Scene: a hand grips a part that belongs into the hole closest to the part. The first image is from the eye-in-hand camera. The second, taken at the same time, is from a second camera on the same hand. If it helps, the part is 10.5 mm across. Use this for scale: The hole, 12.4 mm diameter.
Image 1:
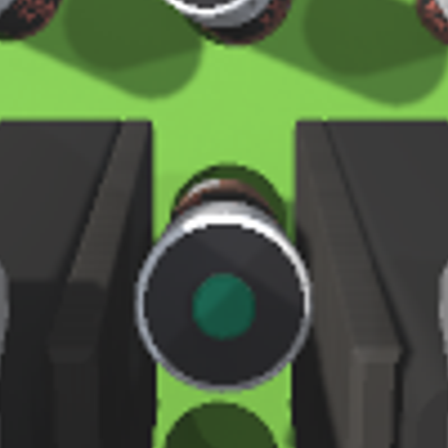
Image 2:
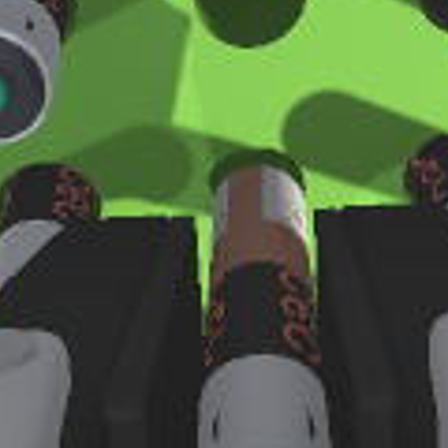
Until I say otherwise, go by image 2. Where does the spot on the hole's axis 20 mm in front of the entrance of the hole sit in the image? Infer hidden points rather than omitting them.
x=279, y=289
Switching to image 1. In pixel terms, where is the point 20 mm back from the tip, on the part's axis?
x=223, y=254
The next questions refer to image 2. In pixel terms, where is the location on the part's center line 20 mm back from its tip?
x=260, y=307
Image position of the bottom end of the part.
x=258, y=203
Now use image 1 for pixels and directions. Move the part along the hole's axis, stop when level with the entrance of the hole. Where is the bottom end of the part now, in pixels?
x=227, y=227
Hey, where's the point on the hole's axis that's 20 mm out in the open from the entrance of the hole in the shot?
x=201, y=243
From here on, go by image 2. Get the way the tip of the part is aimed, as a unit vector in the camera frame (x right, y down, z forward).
[-0.01, -0.49, 0.87]
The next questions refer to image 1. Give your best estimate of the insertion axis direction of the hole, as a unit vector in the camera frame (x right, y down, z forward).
[0.12, 0.04, 0.99]
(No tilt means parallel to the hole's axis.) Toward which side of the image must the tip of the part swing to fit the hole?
Right
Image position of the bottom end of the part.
x=223, y=230
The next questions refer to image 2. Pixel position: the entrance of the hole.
x=255, y=192
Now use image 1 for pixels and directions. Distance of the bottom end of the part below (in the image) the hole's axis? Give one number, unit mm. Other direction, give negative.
0
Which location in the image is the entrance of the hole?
x=228, y=223
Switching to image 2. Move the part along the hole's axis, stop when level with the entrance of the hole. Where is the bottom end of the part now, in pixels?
x=254, y=189
